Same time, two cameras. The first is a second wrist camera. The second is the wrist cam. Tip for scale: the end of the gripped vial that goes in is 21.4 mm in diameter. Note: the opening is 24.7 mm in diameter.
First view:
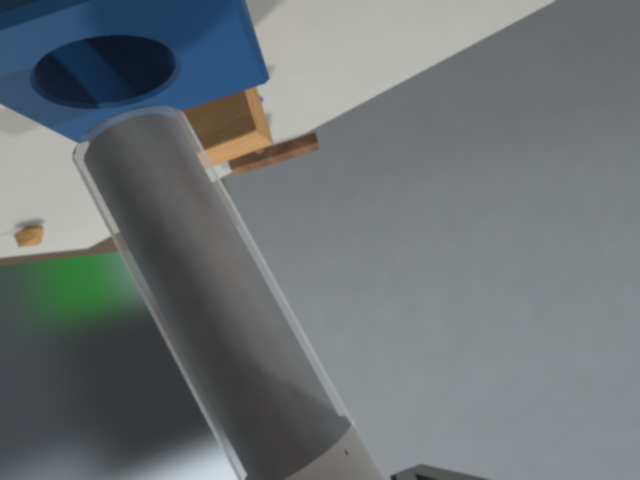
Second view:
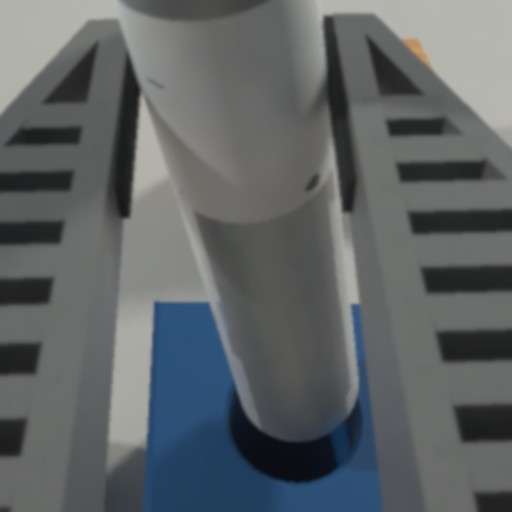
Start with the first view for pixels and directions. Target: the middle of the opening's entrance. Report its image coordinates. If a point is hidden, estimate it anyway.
(110, 76)
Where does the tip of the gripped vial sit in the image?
(129, 136)
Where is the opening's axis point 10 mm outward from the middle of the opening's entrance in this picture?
(124, 126)
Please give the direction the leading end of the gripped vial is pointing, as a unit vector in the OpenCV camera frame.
[-0.49, -0.87, 0.09]
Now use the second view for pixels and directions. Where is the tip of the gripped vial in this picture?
(298, 384)
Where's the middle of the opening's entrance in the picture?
(293, 415)
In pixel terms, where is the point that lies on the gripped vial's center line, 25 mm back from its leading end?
(283, 312)
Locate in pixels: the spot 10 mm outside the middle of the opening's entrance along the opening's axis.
(299, 390)
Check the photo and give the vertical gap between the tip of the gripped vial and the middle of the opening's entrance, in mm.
12.0
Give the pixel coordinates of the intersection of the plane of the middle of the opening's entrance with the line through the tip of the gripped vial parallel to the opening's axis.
(291, 414)
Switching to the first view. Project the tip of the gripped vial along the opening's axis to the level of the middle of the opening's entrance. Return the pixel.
(112, 76)
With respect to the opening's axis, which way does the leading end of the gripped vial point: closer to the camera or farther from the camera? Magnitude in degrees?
4° farther
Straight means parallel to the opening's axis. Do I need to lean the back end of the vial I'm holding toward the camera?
No.
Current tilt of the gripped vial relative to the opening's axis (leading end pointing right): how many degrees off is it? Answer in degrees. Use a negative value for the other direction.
-11
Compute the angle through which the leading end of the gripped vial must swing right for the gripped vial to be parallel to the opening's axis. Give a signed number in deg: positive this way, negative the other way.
11
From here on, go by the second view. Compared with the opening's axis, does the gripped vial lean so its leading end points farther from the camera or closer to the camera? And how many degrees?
3° farther
